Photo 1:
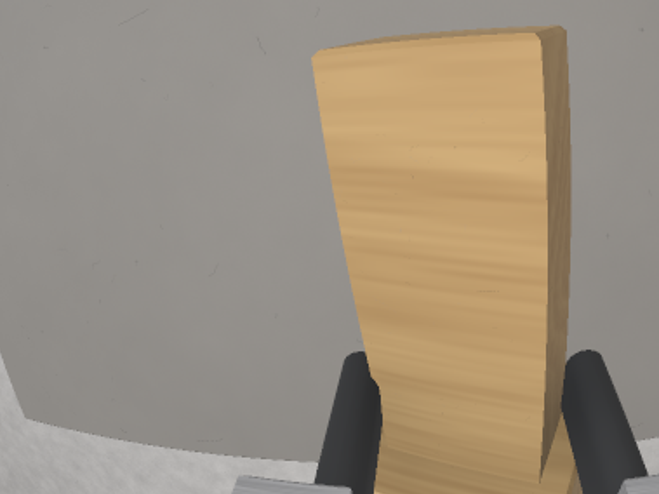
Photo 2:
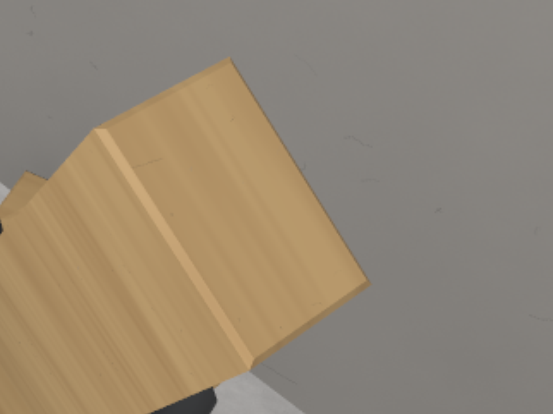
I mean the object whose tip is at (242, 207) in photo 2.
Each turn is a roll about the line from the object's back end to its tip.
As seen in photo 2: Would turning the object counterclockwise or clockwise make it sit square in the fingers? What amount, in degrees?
counterclockwise, 22°

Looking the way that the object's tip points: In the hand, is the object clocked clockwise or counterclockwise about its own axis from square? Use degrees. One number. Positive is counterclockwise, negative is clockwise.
22

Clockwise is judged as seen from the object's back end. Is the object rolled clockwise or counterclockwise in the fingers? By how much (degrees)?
counterclockwise, 22°

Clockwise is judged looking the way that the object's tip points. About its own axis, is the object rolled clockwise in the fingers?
no
